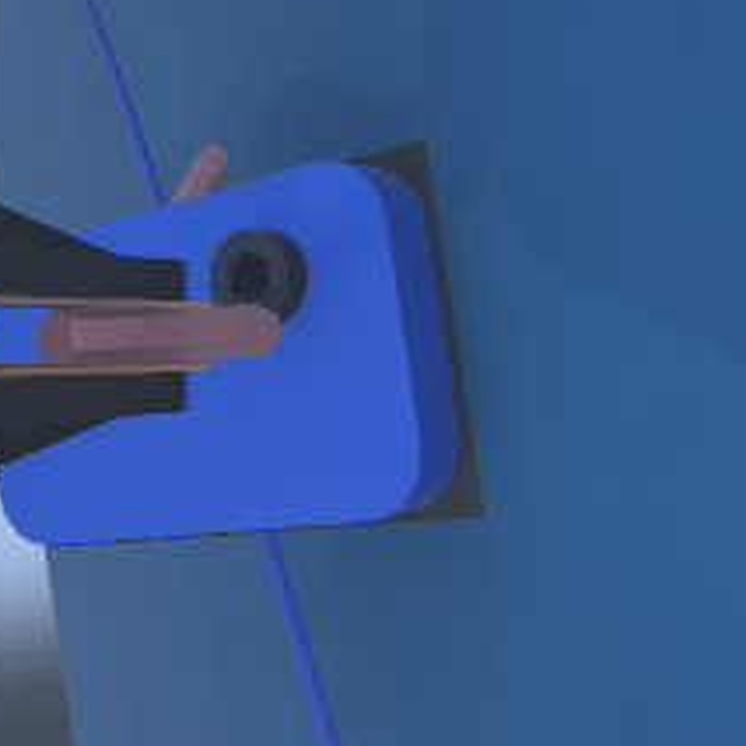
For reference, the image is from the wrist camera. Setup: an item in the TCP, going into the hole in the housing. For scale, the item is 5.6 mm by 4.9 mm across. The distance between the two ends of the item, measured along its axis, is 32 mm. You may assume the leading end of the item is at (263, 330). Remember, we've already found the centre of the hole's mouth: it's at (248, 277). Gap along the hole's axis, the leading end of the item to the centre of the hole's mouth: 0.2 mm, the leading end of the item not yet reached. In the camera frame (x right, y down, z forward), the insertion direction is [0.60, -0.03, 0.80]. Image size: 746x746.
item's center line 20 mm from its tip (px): (144, 335)
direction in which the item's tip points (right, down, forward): [0.60, -0.03, 0.80]
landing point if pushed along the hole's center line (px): (263, 330)

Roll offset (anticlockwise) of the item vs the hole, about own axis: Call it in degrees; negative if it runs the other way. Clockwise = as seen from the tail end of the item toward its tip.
0

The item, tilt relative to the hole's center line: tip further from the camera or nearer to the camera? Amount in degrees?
0°

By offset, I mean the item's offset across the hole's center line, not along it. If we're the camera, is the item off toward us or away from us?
toward us
